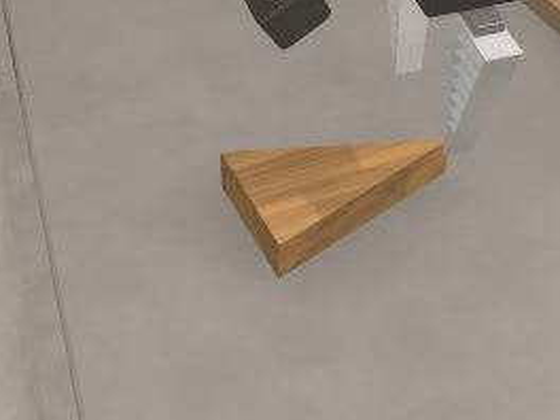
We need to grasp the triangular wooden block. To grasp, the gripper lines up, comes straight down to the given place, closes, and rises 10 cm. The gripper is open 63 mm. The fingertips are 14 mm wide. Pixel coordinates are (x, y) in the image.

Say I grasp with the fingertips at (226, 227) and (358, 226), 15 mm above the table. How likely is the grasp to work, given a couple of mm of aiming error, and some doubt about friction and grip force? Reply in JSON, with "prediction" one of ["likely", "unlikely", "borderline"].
{"prediction": "borderline"}
